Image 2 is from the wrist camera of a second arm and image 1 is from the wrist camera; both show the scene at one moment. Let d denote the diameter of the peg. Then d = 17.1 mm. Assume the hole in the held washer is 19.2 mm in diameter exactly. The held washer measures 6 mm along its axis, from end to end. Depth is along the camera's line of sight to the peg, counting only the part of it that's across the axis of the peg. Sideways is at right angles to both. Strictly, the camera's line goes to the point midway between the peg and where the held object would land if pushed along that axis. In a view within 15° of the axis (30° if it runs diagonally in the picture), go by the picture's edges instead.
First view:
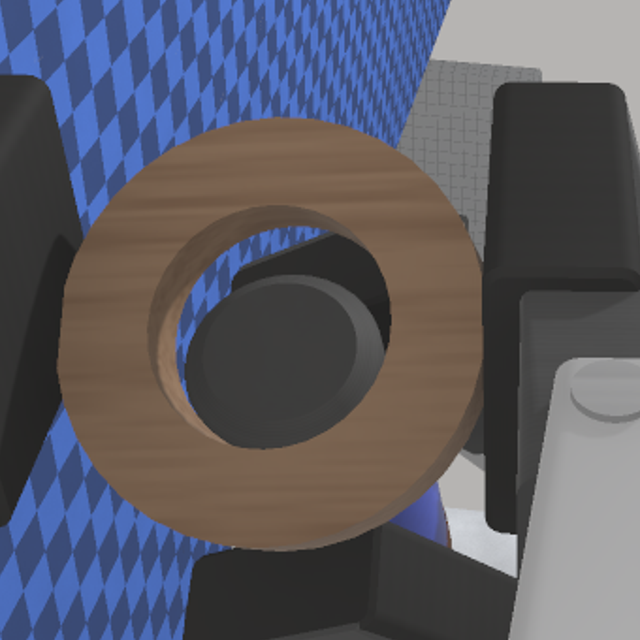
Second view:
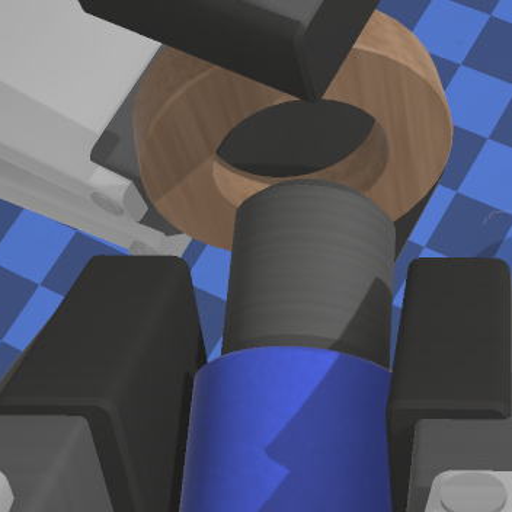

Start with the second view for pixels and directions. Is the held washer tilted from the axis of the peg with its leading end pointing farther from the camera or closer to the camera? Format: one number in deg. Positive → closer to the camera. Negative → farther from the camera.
8
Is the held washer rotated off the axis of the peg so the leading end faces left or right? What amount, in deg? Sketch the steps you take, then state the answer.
Leading end at (302, 163)
10 mm back along its center line: (285, 93)
If it were straight, that would be at (309, 86)
The difference has a component of 23.1 px left
At about 9.15 px/mm, that's 23.1 / 9.15 = 2.5 mm
Its tail end leans asin(2.5 / 10) = 14° that way, so its leading end points right
Answer: 14° right
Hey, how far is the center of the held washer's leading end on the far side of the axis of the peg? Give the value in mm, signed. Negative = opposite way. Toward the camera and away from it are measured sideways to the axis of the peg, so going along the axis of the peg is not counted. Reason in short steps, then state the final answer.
The second view: leading end at (302, 163), peg at (317, 212)
The first view: leading end at (290, 340), peg at (279, 349)
Let g be the gap along the axis, d the offset away from the second view's camera, and s the offset to the right in the second view
s ≈ -1.9 mm
In the second view it looks 5.0 mm out along the axis: 0.86 g - 0.51 d = 5.0
In the first view it looks 1.1 mm across the axis (right is positive): -0.98 d + 0.22 s = 1.1
Solving: g = 4.9 mm, d = -1.5 mm
Answer: -1.5
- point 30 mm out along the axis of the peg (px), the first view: (198, 143)
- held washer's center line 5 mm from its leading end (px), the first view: (272, 327)
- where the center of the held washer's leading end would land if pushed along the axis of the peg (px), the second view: (299, 202)
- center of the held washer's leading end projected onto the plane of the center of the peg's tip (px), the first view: (300, 366)
